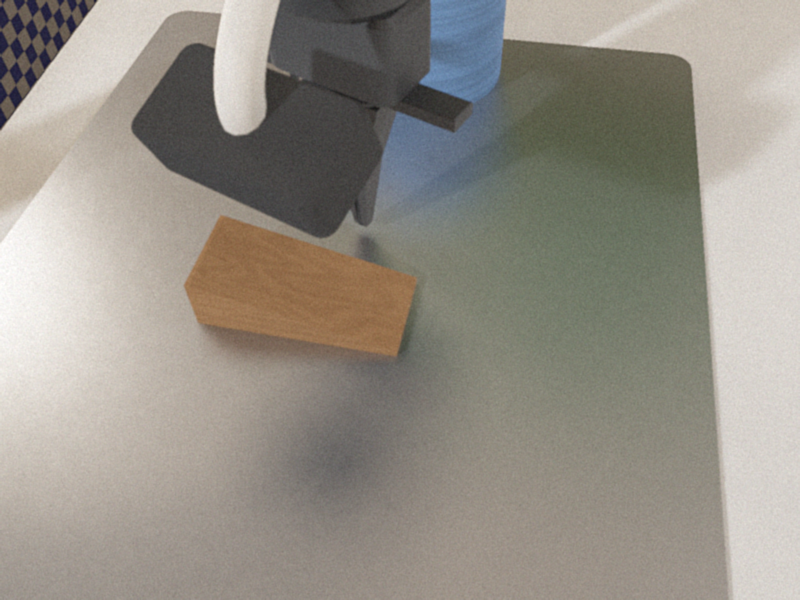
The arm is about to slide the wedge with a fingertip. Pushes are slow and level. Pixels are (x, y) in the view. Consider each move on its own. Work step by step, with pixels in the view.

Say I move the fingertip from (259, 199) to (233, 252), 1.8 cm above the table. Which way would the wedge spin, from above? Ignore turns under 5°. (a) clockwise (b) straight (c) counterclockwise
Center of mass: (281, 285)
Looking along the push, its line passes 2.2 cm right of the center of mass.
Pushing on the right turns it counterclockwise.
Answer: c

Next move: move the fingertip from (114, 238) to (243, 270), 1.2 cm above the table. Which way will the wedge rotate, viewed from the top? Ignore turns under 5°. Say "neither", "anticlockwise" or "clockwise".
Center of mass: (281, 285)
The line of the push goes through the center of mass.
That leaves almost no lever to turn it.
Answer: neither

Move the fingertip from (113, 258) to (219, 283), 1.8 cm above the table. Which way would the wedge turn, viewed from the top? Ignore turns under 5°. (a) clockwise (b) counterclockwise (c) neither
Center of mass: (281, 285)
Looking along the push, its line passes 1.3 cm right of the center of mass.
Pushing on the right turns it counterclockwise.
Answer: b
